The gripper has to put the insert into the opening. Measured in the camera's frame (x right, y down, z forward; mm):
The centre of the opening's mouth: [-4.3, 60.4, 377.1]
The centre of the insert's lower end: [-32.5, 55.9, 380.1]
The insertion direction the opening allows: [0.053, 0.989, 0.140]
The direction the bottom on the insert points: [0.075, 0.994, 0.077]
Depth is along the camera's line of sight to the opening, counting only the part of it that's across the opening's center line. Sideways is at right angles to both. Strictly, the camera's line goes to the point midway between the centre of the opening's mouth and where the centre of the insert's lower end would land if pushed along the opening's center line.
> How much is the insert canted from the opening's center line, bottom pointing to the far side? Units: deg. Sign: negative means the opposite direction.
-4

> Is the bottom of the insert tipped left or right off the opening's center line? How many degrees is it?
right, 1 degree

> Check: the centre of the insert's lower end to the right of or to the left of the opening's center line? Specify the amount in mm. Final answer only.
left, 27.6 mm

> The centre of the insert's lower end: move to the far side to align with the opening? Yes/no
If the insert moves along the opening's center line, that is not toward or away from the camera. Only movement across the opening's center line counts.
no
